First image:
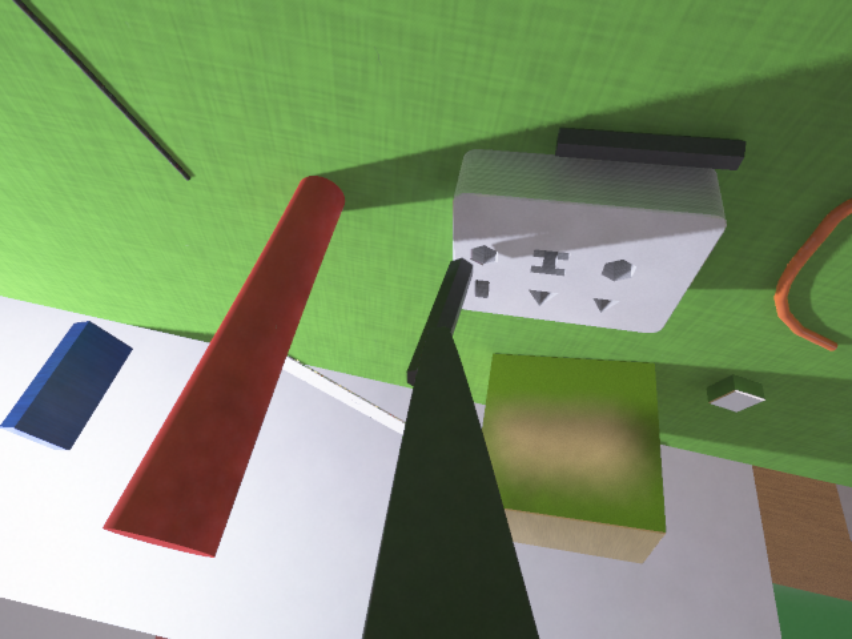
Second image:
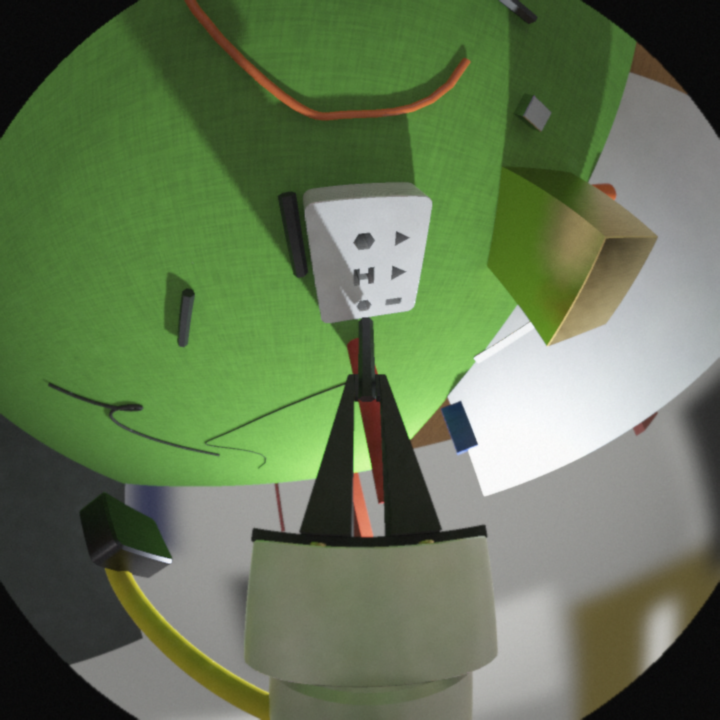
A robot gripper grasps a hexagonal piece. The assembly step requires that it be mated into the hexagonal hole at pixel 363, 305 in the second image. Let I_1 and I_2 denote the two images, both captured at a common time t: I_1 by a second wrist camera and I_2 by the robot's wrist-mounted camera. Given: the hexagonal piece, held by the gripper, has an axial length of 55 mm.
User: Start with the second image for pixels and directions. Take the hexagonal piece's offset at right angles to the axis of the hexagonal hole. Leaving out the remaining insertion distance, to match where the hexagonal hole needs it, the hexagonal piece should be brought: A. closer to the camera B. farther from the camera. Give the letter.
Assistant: A
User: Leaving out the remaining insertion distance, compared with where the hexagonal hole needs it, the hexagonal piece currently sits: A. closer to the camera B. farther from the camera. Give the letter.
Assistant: B
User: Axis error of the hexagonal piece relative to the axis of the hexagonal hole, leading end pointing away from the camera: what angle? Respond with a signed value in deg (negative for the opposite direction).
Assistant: -1
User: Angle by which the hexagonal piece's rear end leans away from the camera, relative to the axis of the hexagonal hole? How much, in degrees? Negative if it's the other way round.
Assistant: 1
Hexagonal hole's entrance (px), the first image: (483, 255)
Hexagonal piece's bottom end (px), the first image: (461, 268)
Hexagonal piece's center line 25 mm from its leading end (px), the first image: (445, 313)
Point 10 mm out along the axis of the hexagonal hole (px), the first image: (480, 276)
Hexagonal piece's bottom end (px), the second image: (365, 321)
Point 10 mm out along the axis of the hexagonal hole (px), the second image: (367, 316)
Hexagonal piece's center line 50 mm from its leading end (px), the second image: (366, 391)
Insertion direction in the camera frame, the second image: [-0.21, -0.80, 0.56]
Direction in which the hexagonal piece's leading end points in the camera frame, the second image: [0.00, -0.86, 0.51]
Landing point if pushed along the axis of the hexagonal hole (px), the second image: (363, 313)
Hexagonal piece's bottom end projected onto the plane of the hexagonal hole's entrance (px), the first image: (464, 253)
